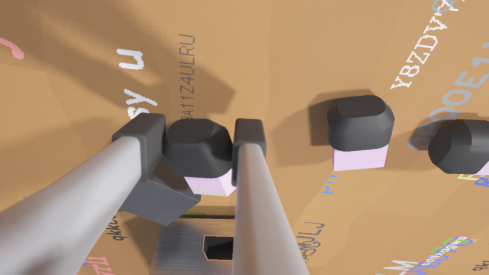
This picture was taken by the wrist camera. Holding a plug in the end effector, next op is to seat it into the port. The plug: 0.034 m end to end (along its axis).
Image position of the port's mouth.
(222, 247)
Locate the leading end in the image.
(215, 182)
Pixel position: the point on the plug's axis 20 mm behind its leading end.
(201, 154)
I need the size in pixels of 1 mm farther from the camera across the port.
1.6
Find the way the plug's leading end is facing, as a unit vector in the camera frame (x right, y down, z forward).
[0.21, 0.66, 0.72]
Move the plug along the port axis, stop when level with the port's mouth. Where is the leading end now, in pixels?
(224, 245)
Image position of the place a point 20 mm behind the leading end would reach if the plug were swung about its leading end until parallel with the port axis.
(210, 153)
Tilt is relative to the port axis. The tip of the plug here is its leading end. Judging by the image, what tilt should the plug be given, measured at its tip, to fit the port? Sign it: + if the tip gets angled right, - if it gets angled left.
-11°
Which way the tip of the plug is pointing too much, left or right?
It points too much to the right.
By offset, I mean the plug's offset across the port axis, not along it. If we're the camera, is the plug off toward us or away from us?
away from us
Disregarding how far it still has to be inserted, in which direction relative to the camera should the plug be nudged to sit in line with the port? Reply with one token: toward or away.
toward
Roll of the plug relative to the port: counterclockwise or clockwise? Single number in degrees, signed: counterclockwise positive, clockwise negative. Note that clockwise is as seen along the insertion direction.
-11
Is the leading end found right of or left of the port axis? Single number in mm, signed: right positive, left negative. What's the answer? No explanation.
+1
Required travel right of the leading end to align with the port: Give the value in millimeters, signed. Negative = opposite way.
-1
